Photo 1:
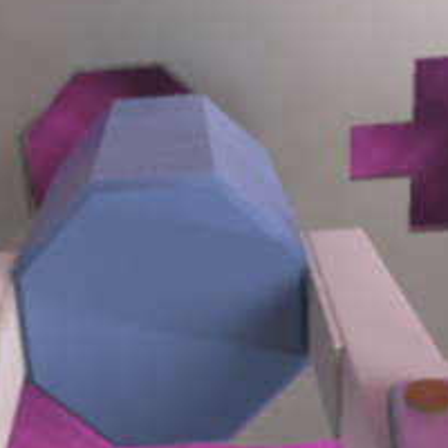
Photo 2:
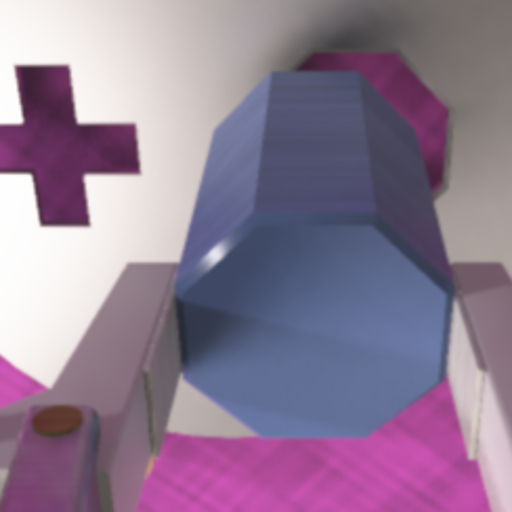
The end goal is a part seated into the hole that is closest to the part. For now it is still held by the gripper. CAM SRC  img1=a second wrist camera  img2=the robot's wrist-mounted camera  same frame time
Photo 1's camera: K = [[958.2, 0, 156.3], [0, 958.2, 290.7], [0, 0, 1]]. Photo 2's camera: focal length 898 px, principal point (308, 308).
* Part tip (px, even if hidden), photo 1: (165, 197)
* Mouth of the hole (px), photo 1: (126, 169)
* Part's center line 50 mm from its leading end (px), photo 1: (163, 304)
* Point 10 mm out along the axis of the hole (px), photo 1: (124, 186)
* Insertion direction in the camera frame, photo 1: [0.01, -0.41, 0.91]
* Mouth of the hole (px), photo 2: (351, 149)
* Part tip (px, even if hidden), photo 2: (314, 165)
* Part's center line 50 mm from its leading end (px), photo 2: (314, 316)
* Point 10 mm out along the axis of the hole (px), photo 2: (353, 168)
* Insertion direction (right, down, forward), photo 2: [0.01, -0.49, 0.87]
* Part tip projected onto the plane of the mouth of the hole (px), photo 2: (314, 141)
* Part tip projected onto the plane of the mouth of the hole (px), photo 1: (165, 175)
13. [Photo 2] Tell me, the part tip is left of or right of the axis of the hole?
Left
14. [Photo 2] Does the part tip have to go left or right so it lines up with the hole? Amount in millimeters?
Right, 7 mm
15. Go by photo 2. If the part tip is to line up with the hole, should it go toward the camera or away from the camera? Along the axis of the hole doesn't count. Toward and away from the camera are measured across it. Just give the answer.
Away
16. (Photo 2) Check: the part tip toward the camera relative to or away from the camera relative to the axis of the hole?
Toward
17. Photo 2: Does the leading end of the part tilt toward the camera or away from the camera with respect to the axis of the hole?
Toward
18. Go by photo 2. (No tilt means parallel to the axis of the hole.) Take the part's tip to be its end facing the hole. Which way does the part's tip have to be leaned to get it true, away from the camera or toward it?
Away
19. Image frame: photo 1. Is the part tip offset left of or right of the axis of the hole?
Right
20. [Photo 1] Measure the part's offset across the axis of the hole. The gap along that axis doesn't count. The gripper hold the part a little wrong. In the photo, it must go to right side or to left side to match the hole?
Left side
